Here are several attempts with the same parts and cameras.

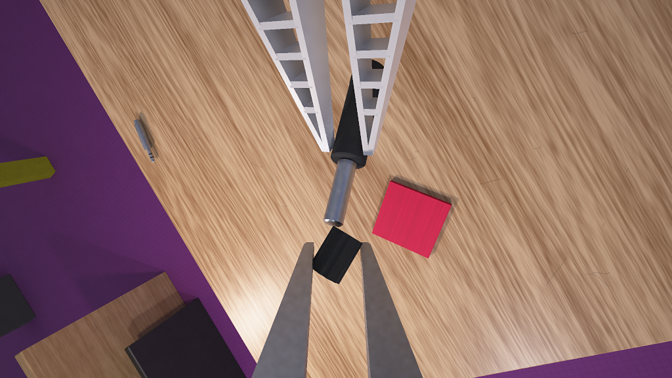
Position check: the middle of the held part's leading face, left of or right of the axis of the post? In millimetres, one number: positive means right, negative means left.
7.1

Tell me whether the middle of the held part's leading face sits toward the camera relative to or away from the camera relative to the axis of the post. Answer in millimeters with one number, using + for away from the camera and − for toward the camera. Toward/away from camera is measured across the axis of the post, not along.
0.4

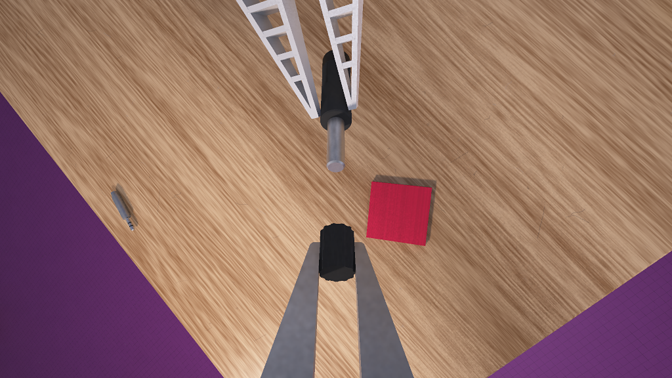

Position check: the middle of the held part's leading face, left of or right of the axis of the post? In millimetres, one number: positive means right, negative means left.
0.8

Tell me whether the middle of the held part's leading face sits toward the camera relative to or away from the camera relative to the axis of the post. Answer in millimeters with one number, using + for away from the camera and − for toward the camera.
7.0

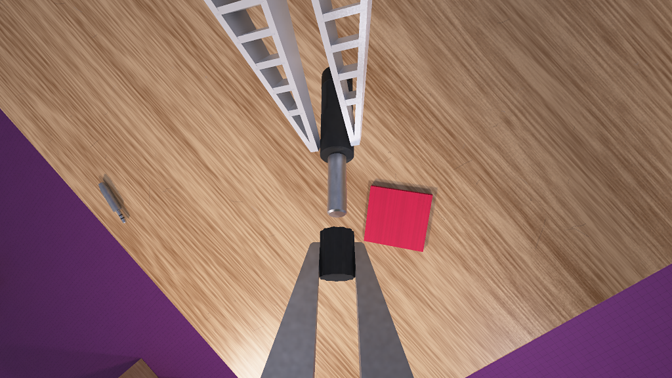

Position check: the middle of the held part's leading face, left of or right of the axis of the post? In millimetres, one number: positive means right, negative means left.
0.0

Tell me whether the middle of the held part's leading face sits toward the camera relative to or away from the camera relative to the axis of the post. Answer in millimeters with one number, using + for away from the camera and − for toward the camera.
0.0

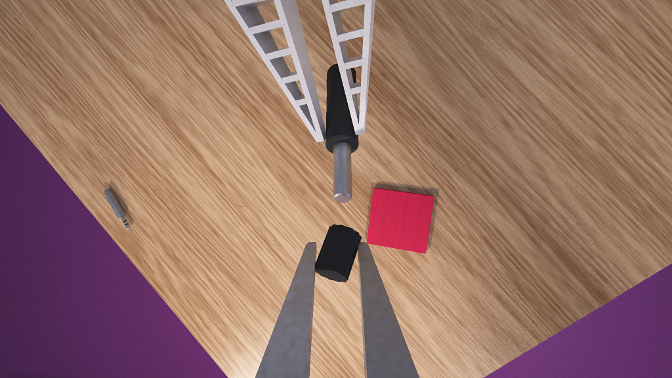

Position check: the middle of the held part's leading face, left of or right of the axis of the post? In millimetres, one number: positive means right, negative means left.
1.0

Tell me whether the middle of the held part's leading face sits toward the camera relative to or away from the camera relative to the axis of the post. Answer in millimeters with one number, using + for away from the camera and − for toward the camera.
1.0

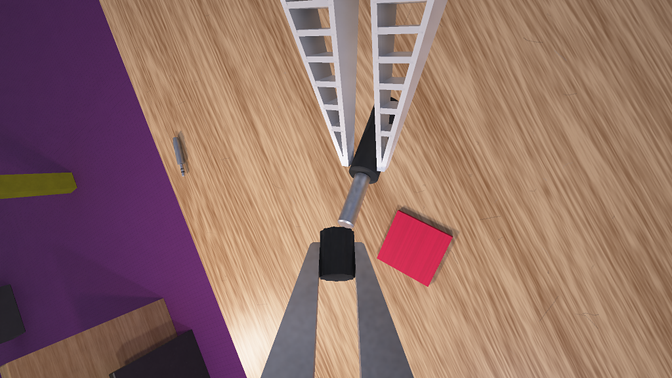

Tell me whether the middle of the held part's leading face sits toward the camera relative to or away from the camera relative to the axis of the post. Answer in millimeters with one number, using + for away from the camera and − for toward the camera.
-19.5

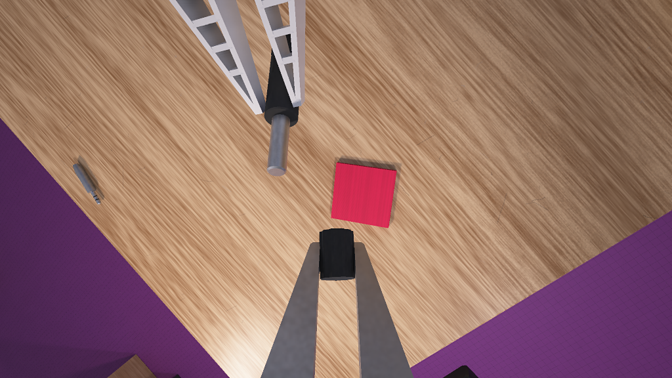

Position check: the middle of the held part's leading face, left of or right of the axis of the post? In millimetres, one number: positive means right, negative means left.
26.5

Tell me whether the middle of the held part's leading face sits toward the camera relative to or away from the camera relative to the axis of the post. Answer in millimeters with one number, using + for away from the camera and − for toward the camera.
2.7

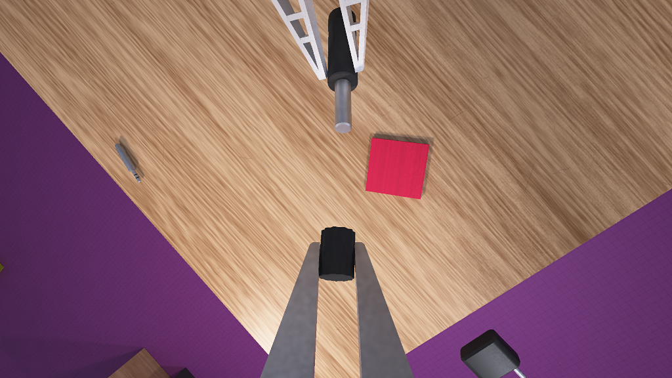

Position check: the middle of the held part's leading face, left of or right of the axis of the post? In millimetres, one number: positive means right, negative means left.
-2.4

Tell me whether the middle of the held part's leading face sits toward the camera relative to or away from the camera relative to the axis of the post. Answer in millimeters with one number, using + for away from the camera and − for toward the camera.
0.0

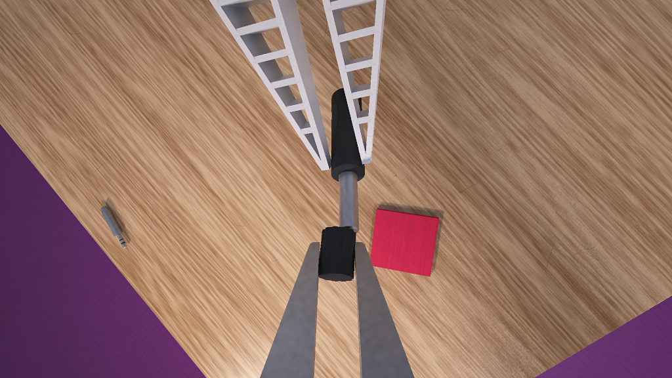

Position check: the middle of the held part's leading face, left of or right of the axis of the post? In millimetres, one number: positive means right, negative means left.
-4.3

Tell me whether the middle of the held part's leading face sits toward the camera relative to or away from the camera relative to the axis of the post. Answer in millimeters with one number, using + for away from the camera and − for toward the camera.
-1.6
